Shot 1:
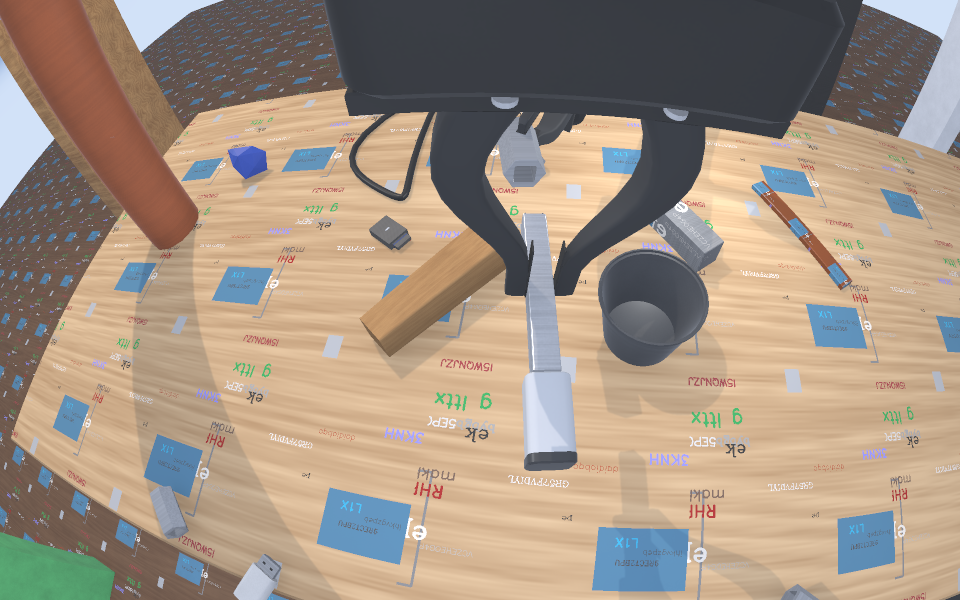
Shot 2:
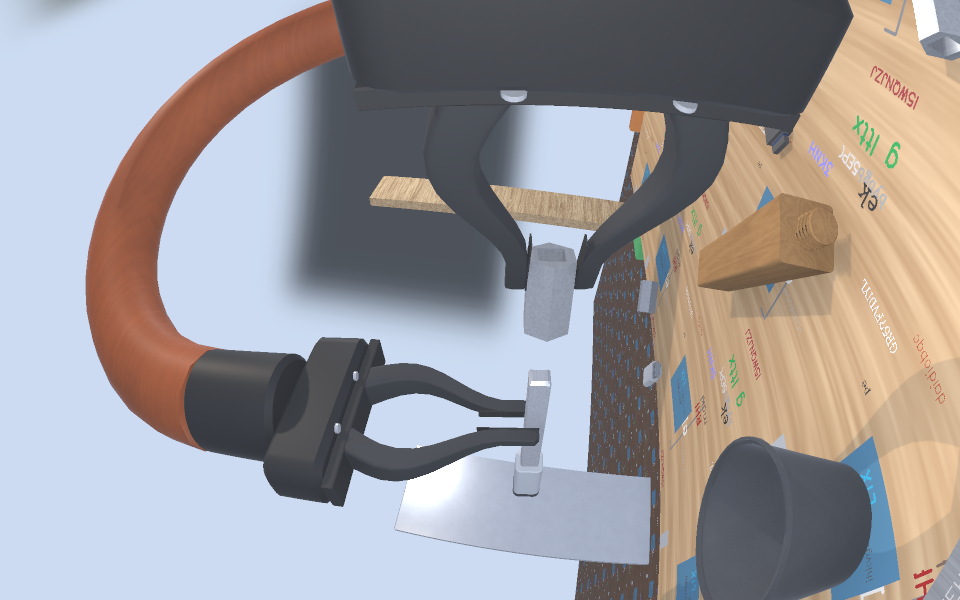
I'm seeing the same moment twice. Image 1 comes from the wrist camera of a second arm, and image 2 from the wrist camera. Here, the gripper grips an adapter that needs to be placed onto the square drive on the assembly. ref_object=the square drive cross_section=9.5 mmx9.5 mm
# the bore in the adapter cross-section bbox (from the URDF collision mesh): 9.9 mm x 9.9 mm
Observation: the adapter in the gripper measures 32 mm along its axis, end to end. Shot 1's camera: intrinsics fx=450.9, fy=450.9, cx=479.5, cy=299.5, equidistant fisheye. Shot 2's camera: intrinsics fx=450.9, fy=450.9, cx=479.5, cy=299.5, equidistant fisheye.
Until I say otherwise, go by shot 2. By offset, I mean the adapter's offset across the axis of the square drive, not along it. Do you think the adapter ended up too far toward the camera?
No

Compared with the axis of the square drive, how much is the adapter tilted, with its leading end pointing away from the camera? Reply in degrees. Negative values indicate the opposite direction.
-4

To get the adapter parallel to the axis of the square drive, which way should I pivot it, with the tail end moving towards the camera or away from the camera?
towards

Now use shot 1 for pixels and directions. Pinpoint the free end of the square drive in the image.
(532, 218)

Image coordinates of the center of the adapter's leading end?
(524, 174)

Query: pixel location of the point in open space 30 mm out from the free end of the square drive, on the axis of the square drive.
(527, 168)

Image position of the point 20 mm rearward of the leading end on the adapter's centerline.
(518, 145)

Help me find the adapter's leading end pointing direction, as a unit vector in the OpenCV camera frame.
[0.07, 0.86, -0.51]

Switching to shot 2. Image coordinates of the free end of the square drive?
(540, 375)

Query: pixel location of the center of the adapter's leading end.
(545, 326)

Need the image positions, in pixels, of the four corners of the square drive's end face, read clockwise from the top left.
(530, 368), (548, 369), (549, 382), (531, 382)

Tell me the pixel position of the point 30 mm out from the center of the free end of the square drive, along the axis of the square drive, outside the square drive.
(546, 322)

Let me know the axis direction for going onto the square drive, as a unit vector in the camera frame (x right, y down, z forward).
[0.01, 0.79, 0.61]

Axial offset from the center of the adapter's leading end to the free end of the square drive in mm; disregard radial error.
26.4 mm

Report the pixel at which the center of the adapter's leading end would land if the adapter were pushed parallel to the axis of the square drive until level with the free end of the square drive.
(540, 372)

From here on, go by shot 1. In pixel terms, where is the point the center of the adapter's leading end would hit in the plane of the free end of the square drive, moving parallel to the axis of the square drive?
(528, 218)
